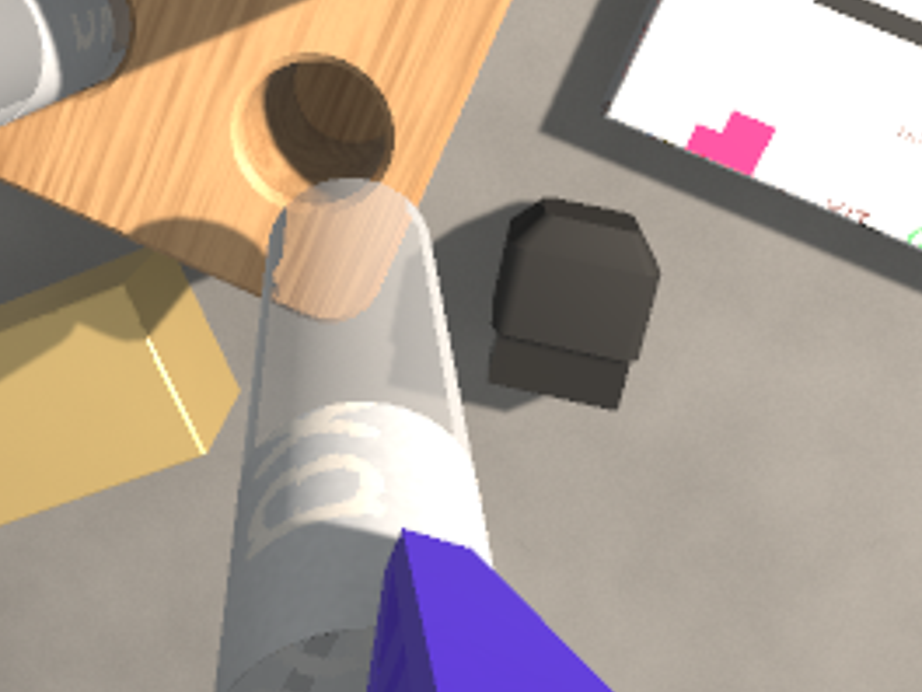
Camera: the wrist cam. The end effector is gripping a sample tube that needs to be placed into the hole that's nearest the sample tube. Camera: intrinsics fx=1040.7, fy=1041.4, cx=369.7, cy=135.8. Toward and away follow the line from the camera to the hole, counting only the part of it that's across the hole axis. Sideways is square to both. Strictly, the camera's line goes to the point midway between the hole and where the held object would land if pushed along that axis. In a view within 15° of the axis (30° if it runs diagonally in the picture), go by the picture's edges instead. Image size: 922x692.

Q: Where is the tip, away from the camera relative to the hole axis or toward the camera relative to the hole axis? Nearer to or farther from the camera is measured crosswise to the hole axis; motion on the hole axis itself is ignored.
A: Away
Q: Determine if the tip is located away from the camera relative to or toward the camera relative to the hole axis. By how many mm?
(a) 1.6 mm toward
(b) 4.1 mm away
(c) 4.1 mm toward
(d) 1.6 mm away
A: b
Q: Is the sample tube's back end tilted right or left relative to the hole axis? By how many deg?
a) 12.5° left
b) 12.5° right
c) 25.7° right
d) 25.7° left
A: b
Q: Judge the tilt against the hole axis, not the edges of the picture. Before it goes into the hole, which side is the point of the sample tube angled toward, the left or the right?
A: It's angled toward the left.
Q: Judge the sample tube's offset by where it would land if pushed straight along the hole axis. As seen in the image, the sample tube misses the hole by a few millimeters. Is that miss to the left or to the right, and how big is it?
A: To the right, 11.1 mm
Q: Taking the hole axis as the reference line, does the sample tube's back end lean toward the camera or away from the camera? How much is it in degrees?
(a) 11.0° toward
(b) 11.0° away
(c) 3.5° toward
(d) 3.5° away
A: d
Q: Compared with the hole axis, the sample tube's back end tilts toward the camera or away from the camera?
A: Away
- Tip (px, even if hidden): [349, 248]
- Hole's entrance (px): [312, 135]
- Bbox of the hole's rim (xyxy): [239, 61, 385, 206]
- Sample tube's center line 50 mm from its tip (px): [361, 585]
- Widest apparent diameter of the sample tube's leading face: 146 px
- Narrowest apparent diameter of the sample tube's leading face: 129 px
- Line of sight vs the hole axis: 16.4°
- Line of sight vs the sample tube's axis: 28.3°
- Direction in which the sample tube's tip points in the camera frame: [-0.04, -0.38, 0.93]
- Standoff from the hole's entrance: 17.7 mm
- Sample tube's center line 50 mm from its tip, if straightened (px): [244, 485]
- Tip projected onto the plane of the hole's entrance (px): [368, 204]
